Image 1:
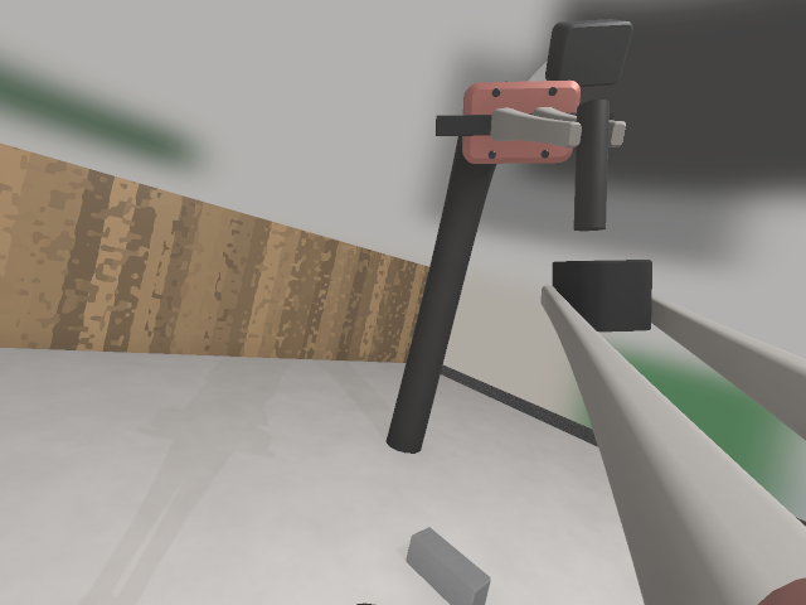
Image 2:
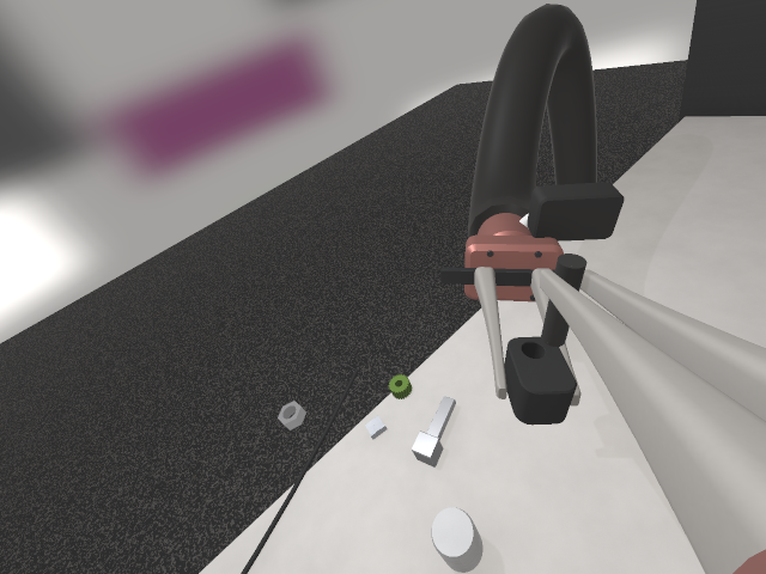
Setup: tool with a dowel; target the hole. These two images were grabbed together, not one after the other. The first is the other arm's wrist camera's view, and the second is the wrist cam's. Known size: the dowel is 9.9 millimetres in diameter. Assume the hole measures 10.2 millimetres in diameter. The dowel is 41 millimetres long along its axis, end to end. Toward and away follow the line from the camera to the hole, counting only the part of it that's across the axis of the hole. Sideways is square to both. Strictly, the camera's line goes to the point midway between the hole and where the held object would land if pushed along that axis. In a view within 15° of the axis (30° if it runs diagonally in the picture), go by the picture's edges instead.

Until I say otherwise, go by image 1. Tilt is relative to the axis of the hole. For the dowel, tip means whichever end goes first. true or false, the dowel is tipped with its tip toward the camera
true
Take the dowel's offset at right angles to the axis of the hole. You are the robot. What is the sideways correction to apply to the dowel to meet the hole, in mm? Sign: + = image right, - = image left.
+7 mm
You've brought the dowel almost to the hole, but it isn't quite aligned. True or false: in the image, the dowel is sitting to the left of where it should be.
True
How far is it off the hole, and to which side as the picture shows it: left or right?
7 mm to the left
